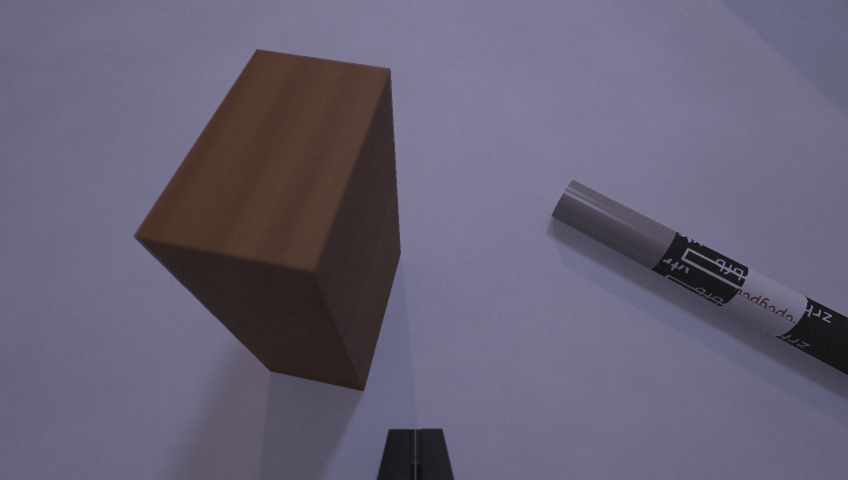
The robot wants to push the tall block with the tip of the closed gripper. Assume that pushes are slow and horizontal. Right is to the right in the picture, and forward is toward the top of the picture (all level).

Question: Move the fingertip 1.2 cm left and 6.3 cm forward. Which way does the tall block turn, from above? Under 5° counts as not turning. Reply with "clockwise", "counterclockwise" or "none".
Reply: counterclockwise

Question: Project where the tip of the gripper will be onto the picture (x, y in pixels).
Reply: (384, 256)
